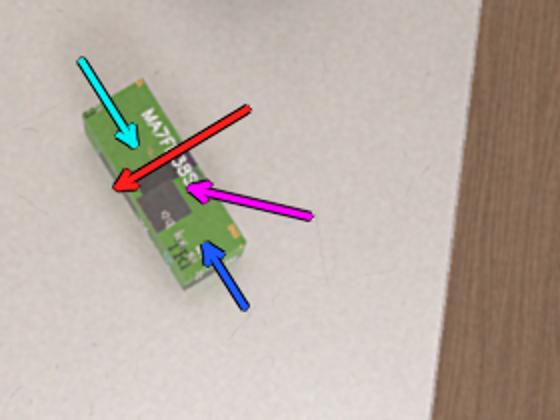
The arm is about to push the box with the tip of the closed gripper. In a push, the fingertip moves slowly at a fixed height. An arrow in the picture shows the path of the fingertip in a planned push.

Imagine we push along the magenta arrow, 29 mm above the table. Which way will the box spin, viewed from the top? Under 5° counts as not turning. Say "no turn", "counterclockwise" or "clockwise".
clockwise
